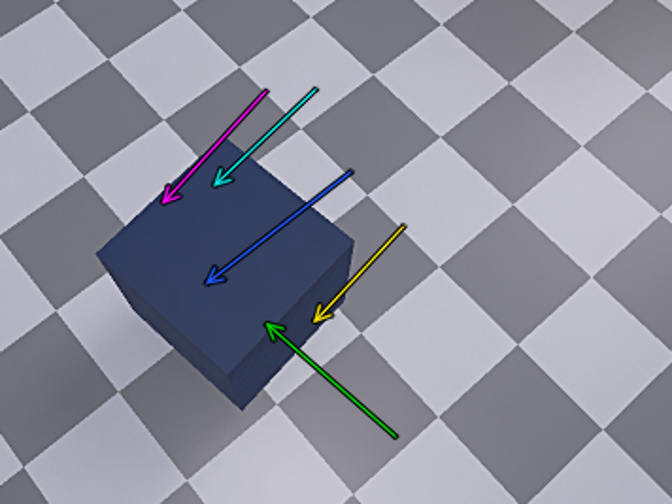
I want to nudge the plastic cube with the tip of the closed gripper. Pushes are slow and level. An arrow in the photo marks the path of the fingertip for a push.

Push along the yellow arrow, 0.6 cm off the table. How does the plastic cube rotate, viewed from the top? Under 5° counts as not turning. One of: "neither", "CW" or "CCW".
CW
